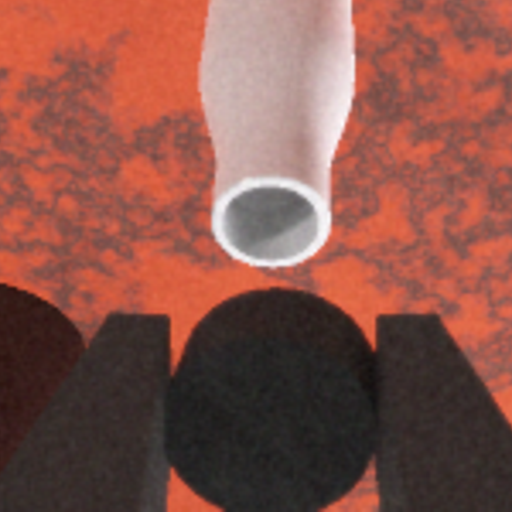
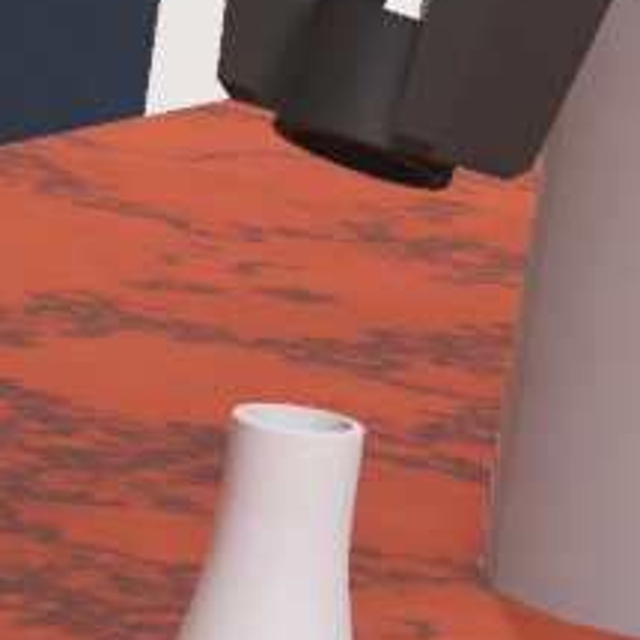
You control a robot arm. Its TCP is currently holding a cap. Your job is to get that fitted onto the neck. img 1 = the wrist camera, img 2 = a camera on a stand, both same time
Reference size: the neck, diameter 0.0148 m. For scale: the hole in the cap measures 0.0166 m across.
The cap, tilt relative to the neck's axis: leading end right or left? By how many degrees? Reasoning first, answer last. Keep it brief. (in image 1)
Leading end at (278, 373)
10 mm back along its center line: (271, 412)
If it were straight, that would be at (276, 440)
The difference has a component of 6.2 px left
At about 10.3 px/mm, that's 6.2 / 10.3 = 0.6 mm
Its rear end leans asin(0.6 / 10) = 3° that way, so its leading end points right
=> 3° right
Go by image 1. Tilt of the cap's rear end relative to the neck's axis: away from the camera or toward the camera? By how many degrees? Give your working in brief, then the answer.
Leading end at (278, 373)
10 mm back along its center line: (271, 412)
If it were straight, that would be at (276, 440)
The difference has a component of 22.9 px toward the camera
At about 6.64 px/mm, that's 22.9 / 6.64 = 3.4 mm
Its rear end leans asin(3.4 / 10) = 20° that way, so its leading end points away from the camera
=> 20° toward
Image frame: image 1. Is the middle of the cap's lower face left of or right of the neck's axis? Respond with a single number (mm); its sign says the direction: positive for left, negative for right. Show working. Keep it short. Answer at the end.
Leading end at (278, 373), neck at (270, 224)
Gap along the axis ≈ 29.4 mm
Pushed straight on, it lands at (283, 211)
Its miss has a component of 13.0 px right
Scale that way ≈ 8.16 px/mm
Offset = 13.0 / 8.16 = 1.6 mm
=> -1.6
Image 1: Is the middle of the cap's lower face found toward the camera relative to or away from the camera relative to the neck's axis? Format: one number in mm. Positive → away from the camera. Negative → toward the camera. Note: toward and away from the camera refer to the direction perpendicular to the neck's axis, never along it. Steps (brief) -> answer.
Image 1: leading end at (278, 373), neck at (270, 224)
Image 2: leading end at (359, 158), neck at (298, 419)
Let g be the gap along the axis, d the offset away from image 1's camera, and s the offset to the right in image 1
s ≈ 1.6 mm
In image 1 it looks 16.3 mm out along the axis: 0.61 g + 0.79 d - 0.01 s = 16.3
In image 2 it looks 29.0 mm out along the axis: 0.98 g - 0.14 d - 0.13 s = 29.0
Solving: g = 29.5 mm, d = -2.1 mm
=> -2.1
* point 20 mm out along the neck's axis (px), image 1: (265, 329)
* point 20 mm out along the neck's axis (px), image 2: (324, 240)
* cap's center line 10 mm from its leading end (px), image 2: (389, 72)
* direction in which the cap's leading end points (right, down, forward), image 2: [-0.32, 0.94, -0.11]
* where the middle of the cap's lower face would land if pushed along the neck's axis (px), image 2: (321, 421)
